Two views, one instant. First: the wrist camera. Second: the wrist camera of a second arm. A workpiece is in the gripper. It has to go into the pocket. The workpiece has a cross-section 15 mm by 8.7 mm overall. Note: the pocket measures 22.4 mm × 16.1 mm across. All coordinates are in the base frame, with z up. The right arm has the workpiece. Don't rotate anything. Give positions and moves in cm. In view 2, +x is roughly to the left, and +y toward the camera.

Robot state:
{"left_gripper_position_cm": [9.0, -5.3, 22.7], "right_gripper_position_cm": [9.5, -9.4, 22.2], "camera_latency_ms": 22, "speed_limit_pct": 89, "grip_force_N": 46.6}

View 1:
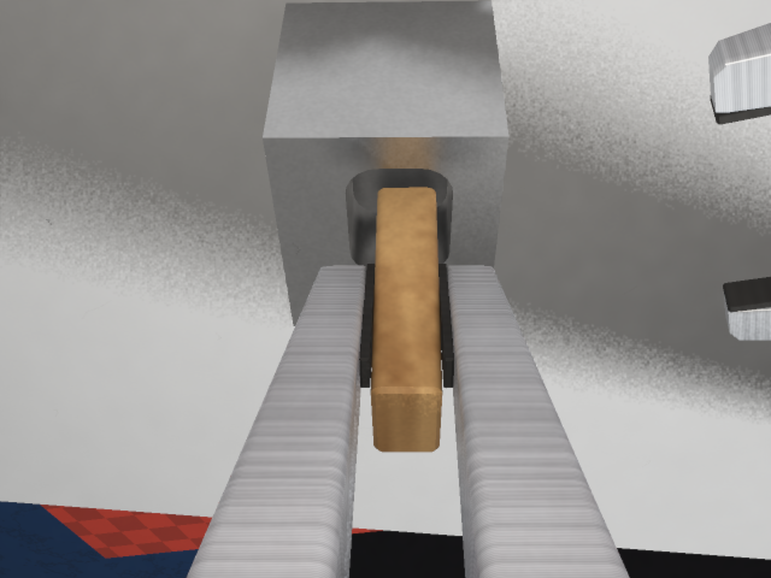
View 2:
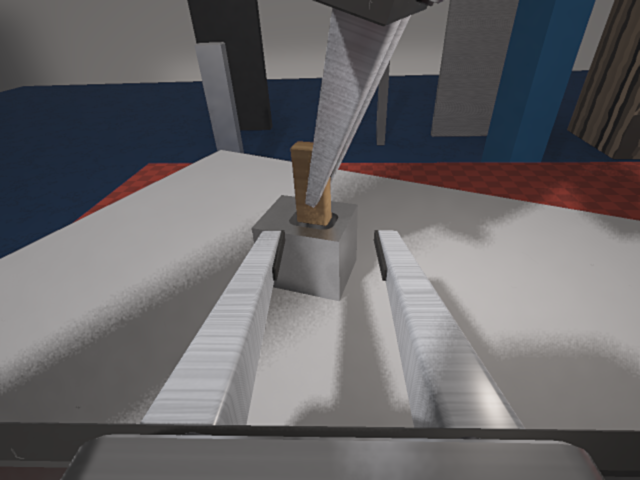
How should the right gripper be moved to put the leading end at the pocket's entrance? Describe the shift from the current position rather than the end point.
[0.0, -0.1, 0.0]

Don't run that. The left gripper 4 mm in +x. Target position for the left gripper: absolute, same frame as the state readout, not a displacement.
[9.4, -5.3, 22.7]
